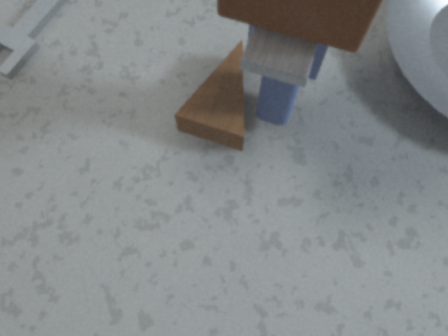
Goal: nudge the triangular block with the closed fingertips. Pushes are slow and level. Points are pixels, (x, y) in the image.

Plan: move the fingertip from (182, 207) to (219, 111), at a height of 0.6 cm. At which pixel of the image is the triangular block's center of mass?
(220, 103)

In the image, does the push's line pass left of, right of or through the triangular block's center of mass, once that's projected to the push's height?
Through it

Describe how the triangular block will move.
It slides along with almost no turn.
